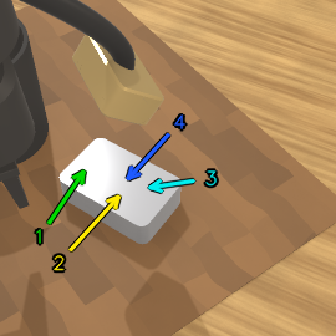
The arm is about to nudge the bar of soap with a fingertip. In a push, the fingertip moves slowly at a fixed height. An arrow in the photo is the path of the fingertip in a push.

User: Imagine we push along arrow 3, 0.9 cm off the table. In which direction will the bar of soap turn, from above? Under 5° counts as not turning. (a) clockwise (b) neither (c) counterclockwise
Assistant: a
